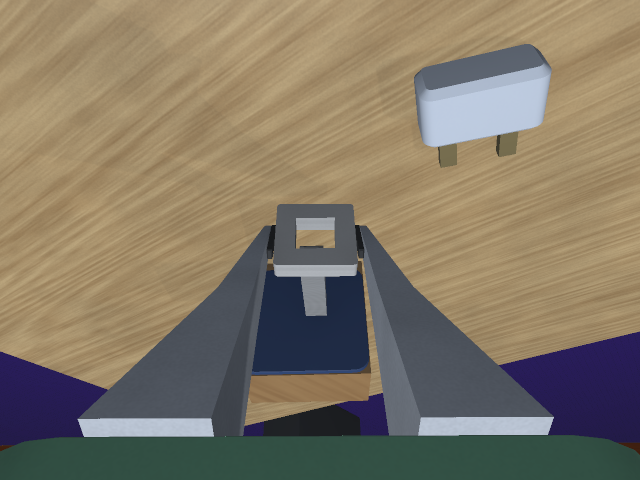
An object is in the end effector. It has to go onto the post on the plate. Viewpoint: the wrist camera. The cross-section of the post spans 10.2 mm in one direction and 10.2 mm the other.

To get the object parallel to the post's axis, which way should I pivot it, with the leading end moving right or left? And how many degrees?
3° right
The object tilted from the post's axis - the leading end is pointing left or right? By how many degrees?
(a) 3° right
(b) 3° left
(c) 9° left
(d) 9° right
b
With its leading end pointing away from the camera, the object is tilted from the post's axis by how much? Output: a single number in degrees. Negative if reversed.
0
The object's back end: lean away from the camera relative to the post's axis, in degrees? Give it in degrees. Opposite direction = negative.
0
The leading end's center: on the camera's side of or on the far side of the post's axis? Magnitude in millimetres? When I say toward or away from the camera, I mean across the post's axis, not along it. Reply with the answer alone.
2.1 mm to the far side
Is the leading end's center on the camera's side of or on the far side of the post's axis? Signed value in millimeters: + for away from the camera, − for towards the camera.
2.1
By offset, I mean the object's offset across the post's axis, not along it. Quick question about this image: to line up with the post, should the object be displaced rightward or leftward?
It should be displaced leftward.
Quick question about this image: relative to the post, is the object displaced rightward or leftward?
It's displaced rightward.
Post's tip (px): x=311, y=252
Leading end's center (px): x=315, y=244
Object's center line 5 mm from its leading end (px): x=315, y=237
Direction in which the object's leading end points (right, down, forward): [0.00, 0.65, 0.76]
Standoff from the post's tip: 2.3 mm
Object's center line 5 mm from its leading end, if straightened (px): x=314, y=237
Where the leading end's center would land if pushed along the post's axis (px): x=315, y=248
